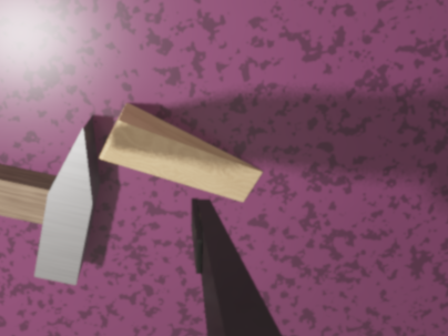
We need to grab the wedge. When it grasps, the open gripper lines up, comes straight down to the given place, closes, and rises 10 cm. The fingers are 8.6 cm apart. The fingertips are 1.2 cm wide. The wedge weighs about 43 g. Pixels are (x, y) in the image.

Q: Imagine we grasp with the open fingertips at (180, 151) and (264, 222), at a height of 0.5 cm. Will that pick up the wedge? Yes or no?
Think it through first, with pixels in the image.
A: Way in: a finger hits the wedge at (170, 163).
Answer: No
